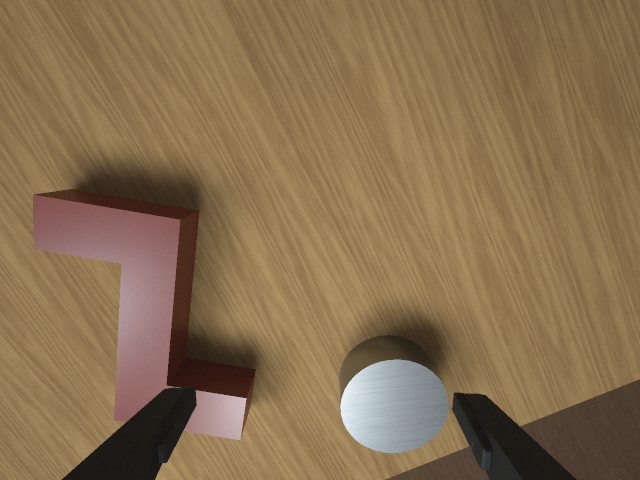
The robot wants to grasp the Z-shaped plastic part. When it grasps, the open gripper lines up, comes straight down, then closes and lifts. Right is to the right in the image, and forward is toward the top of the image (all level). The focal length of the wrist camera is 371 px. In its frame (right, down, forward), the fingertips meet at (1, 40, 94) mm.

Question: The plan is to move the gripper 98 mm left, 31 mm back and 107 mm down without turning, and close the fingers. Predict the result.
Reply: It's held firmly, and lifts cleanly.

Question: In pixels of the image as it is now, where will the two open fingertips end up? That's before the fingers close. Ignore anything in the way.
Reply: (92, 319) and (207, 321)

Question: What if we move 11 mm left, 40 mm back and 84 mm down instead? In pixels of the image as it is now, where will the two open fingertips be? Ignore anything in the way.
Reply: (237, 356) and (367, 359)

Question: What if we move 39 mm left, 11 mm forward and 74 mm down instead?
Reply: (163, 265) and (310, 267)

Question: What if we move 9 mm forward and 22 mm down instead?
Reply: (218, 323) and (431, 327)

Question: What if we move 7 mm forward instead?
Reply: (194, 372) and (454, 376)
